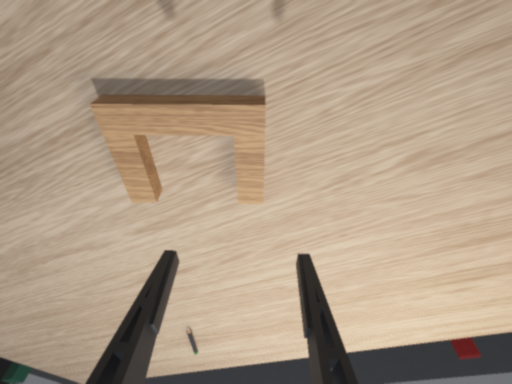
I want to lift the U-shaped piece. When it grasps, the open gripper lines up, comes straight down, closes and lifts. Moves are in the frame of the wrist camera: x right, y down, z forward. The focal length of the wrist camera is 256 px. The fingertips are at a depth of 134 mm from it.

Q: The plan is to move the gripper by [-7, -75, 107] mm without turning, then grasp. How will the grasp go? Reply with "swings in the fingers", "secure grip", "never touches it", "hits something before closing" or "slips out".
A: secure grip

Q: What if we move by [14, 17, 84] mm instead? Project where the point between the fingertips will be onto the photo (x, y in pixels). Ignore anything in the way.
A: [261, 251]

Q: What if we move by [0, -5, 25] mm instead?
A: [240, 239]

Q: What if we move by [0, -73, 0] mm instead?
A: [237, 118]

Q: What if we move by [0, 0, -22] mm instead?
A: [233, 270]

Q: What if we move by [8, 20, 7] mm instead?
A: [253, 289]

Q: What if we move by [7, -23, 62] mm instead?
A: [252, 206]

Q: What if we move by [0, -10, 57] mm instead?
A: [242, 223]
